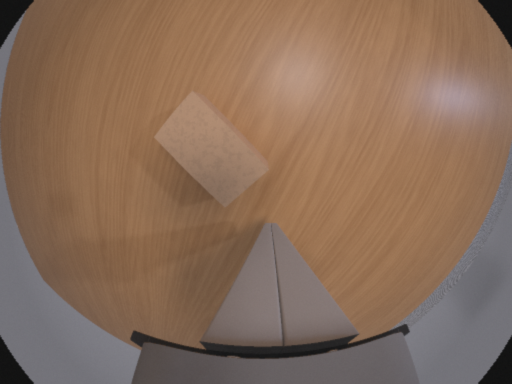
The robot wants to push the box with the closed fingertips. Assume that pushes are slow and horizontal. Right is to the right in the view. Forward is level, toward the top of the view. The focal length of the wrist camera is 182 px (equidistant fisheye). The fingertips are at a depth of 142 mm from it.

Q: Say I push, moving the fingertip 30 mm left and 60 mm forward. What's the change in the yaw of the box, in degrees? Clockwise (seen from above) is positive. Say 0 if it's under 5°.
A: -15
